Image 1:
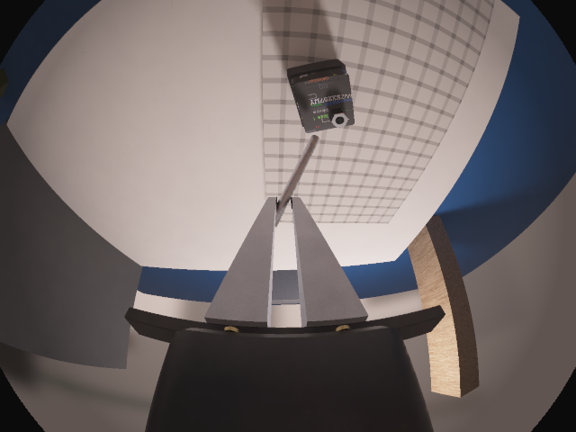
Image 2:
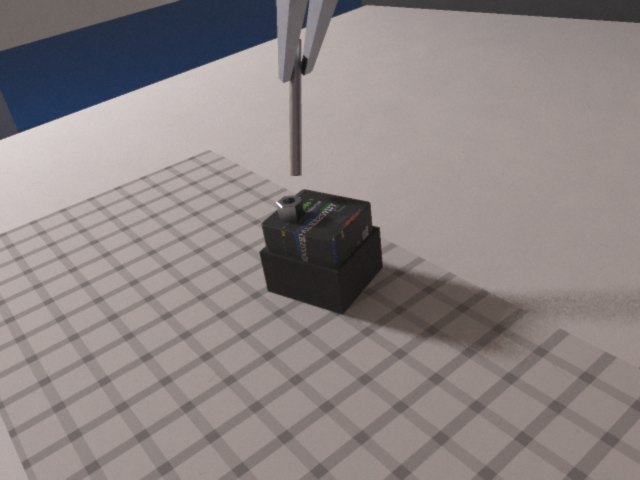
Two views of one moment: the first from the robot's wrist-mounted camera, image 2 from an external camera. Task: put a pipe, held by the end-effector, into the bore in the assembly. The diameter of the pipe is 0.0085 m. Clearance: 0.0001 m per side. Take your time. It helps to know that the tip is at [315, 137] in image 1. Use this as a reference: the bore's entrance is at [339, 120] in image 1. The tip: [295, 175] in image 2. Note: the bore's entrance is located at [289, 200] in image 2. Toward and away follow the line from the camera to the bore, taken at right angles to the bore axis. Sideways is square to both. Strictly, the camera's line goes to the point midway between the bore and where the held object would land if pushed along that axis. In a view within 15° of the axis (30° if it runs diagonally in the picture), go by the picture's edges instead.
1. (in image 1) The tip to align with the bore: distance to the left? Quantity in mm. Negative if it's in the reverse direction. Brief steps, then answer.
Tip at [315, 137], bore at [339, 120]
Gap along the axis ≈ 3.7 mm
Pushed straight in, it lands at [315, 135]
Its miss has a component of 28.6 px to the left
Scale that way ≈ 1.05 px/mm
Offset = 28.6 / 1.05 = 27.2 mm
=> -27.2

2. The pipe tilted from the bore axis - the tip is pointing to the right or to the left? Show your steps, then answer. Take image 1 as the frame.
Tip at [315, 137]
50 mm back along its center line: [293, 180]
If it were straight, that would be at [322, 172]
The difference has a component of 32.2 px to the left
At about 1.22 px/mm, that's 32.2 / 1.22 = 26.4 mm
Its rear end leans asin(26.4 / 50) = 32° that way, so its tip points to the right
=> Right

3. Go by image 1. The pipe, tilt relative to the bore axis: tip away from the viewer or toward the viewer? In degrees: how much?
Toward, 10°

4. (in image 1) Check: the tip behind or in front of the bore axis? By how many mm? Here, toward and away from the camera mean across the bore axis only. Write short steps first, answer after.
Image 1: tip at [315, 137], bore at [339, 120]
Image 2: tip at [295, 175], bore at [289, 200]
Let g be the gap along the axis, d the offset away from image 1's camera, and s the offset to the right in image 1
s ≈ -27.3 mm
In image 1 it looks 6.1 mm out along the axis: 0.51 g + 0.85 d + 0.12 s = 6.1
In image 2 it looks 16.4 mm out along the axis: 0.88 g + 0.26 d - 0.4 s = 16.4
Solving: g = 3.6 mm, d = 8.9 mm
=> Behind, 8.9 mm
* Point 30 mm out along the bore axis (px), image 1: [347, 137]
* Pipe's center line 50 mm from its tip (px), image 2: [295, 102]
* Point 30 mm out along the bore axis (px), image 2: [281, 158]
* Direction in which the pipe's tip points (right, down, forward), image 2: [0.00, 1.00, 0.00]
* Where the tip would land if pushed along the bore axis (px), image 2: [296, 180]

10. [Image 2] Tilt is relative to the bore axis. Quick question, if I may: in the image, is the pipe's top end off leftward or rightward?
It is off 9° rightward.

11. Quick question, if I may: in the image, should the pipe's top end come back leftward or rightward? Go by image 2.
It should come back 9° leftward.
